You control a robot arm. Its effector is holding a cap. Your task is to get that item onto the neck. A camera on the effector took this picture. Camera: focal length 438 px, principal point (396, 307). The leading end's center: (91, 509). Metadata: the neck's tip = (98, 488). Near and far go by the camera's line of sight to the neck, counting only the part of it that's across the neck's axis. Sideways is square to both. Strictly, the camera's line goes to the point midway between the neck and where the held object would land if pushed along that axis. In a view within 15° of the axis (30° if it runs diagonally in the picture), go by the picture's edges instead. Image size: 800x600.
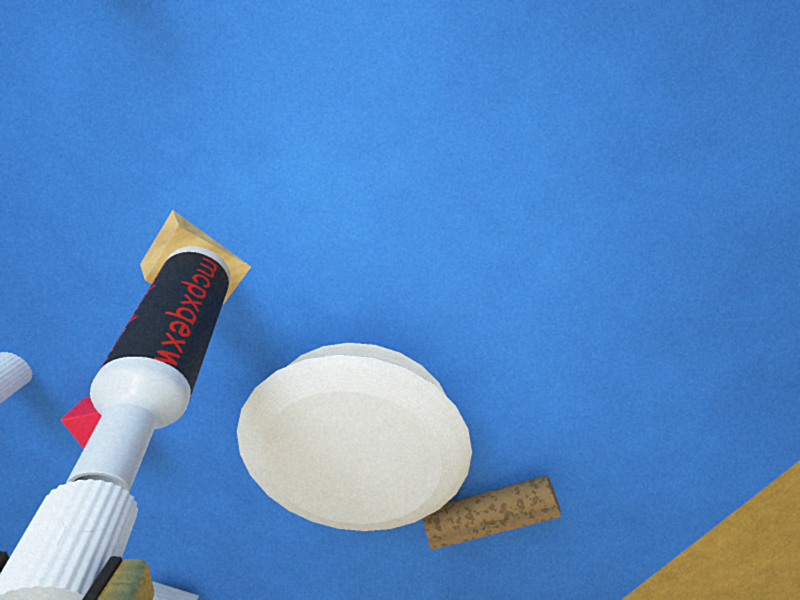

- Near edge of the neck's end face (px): (105, 473)
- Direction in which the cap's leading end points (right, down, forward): [-0.20, -0.45, 0.87]
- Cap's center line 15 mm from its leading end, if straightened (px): (54, 590)
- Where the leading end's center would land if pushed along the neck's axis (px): (100, 491)
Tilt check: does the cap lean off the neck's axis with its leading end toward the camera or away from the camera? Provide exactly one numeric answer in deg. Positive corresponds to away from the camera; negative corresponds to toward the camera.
+9.7
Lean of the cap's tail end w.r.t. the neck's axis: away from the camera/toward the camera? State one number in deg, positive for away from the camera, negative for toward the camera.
-9.7
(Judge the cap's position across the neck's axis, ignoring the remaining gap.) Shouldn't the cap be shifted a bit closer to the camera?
Yes
